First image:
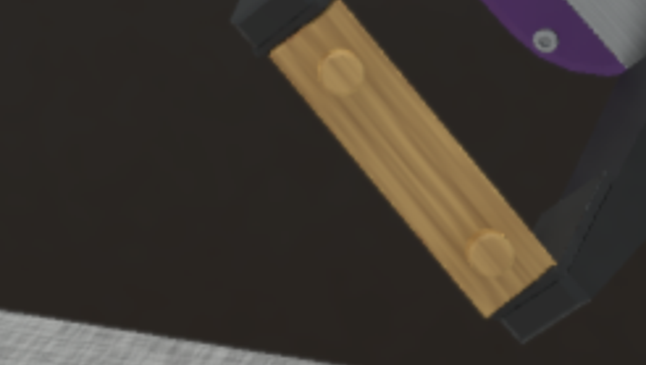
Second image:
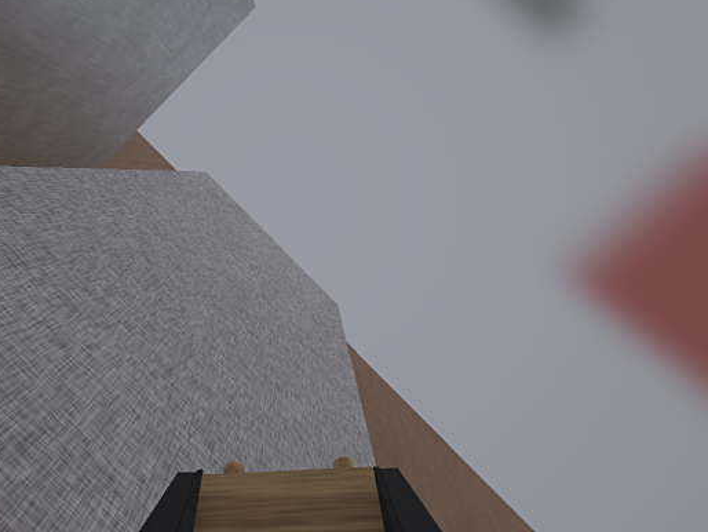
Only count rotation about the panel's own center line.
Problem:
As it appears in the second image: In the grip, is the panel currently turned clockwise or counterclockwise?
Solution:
counterclockwise
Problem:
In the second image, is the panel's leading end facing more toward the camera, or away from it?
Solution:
away
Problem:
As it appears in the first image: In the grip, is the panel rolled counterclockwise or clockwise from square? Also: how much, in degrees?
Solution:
3° clockwise
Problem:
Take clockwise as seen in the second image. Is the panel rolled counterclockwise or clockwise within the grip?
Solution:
counterclockwise
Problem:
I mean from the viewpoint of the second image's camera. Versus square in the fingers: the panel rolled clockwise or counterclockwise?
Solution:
counterclockwise
